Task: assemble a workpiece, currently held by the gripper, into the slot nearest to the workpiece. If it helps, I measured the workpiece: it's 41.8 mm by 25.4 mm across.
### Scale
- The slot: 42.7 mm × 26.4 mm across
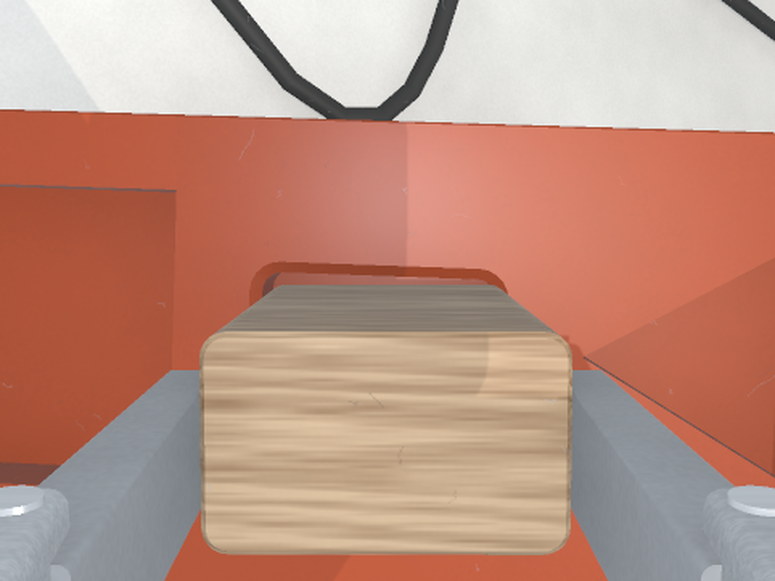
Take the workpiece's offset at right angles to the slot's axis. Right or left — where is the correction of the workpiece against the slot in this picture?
Left
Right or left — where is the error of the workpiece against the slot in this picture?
Right
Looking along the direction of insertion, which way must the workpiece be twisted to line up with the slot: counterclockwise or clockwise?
clockwise
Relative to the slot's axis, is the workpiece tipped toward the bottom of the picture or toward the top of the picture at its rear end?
Down
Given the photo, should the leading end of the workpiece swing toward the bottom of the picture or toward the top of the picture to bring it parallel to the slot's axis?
Down
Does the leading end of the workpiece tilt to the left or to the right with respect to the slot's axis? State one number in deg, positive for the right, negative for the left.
-2
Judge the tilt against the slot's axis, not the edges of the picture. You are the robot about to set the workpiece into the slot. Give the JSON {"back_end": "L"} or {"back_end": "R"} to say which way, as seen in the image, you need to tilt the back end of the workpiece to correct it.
{"back_end": "L"}
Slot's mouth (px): [376, 349]
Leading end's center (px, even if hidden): [387, 355]
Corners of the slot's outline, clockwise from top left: [261, 272], [498, 280], [492, 426], [256, 417]
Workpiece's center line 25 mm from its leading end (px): [386, 382]
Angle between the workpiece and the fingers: 3°
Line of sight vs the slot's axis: 8°
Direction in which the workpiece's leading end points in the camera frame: [0.00, -0.07, 1.00]
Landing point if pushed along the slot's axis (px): [388, 353]
